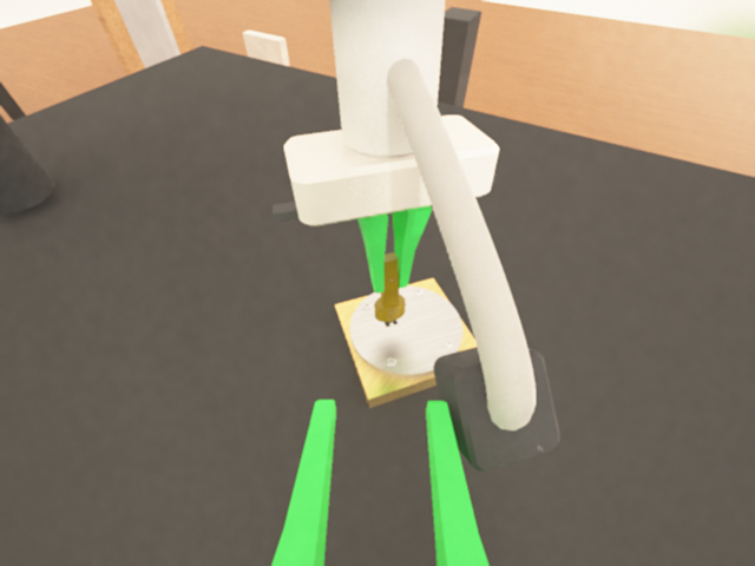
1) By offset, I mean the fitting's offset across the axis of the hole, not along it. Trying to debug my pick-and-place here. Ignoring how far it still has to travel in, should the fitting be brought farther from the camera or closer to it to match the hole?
Farther

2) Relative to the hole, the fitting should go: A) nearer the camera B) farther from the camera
B

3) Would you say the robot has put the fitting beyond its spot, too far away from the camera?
No
